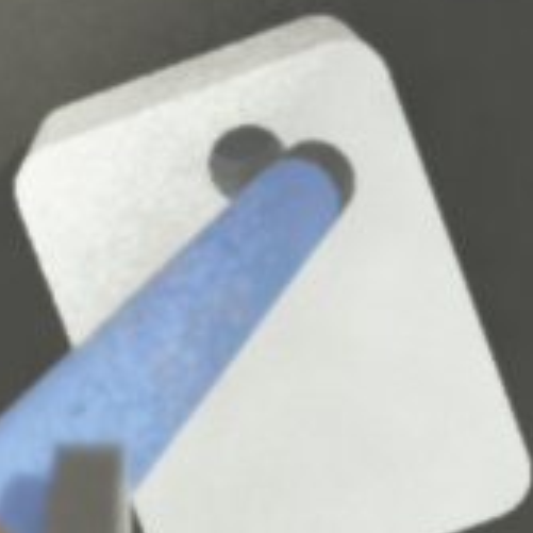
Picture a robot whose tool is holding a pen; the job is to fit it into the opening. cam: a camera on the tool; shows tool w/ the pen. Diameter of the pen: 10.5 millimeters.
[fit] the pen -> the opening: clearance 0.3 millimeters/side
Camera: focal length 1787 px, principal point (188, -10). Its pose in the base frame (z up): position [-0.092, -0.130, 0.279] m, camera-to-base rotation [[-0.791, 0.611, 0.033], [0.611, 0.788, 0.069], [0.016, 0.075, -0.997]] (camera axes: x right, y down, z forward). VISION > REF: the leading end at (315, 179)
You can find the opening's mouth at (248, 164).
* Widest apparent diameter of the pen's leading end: 68 px
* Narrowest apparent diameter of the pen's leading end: 65 px
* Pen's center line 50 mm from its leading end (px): (227, 277)
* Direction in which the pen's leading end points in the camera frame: [0.24, -0.09, 0.97]
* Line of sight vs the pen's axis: 15°
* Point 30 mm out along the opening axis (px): (261, 208)
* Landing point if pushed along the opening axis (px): (303, 153)

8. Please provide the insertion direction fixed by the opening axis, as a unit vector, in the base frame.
[0.00, 0.00, -1.00]

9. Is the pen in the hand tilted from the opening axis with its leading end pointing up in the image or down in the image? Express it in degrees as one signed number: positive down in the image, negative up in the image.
-1

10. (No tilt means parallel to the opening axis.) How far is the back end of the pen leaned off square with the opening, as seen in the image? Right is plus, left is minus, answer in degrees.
-15°

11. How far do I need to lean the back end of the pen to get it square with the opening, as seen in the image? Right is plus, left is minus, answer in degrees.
15°

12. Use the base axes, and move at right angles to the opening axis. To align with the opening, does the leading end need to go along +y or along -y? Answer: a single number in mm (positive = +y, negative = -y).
-3

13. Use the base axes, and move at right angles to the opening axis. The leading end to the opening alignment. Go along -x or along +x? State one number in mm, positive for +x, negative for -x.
7

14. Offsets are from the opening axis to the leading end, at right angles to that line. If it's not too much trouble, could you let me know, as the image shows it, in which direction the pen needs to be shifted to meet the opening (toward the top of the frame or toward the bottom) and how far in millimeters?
Toward the bottom of the frame, 2 mm

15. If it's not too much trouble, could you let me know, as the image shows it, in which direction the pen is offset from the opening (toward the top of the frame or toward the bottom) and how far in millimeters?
Toward the top of the frame, 2 mm

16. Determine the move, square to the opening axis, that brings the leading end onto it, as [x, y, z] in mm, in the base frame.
[6.8, -3.3, 0.0]
